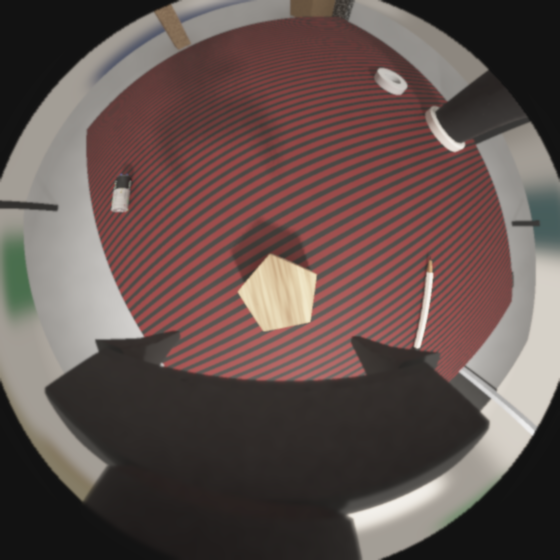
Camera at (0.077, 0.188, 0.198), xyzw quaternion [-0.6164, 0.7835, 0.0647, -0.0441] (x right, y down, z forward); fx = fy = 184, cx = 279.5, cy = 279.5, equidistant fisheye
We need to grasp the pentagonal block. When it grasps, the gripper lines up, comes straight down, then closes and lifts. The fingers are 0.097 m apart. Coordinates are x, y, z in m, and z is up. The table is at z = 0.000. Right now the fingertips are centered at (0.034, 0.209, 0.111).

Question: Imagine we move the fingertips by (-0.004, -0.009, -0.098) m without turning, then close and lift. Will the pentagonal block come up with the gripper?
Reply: Yes.

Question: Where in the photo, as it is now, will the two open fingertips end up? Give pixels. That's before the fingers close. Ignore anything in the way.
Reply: (234, 296) and (326, 297)
